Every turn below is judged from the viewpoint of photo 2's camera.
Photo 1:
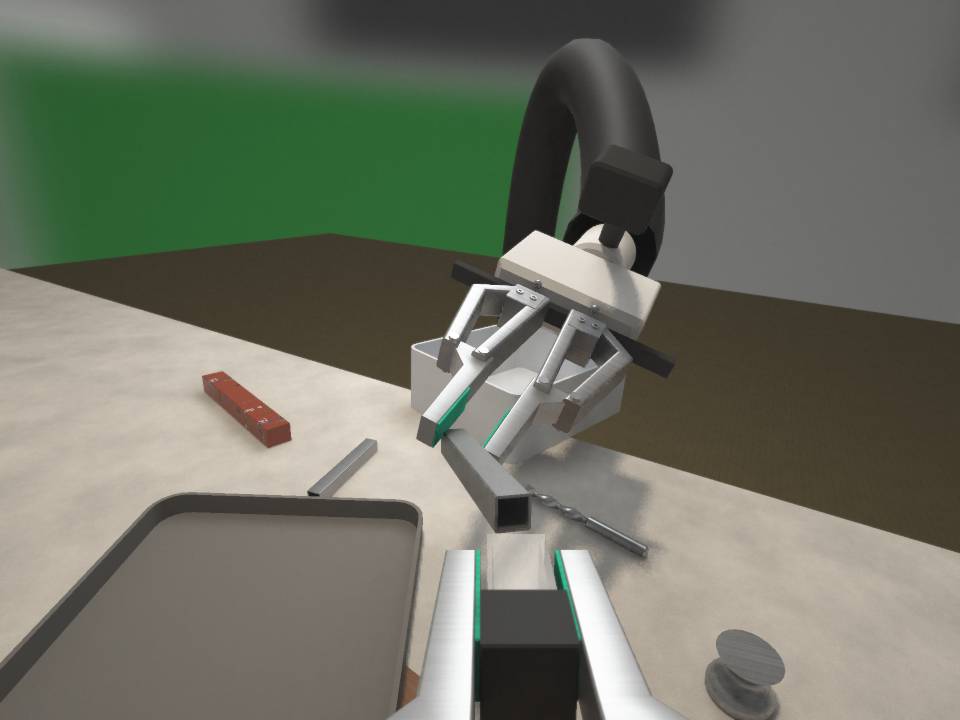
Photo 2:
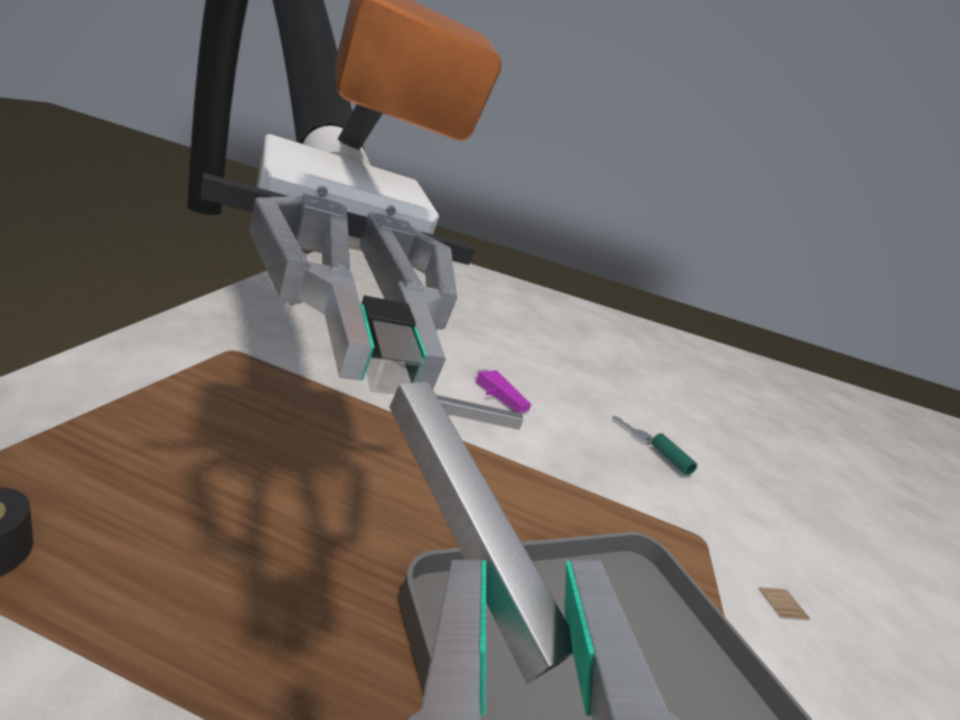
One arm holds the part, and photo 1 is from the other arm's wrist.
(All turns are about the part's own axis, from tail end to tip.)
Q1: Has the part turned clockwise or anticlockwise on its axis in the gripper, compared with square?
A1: clockwise
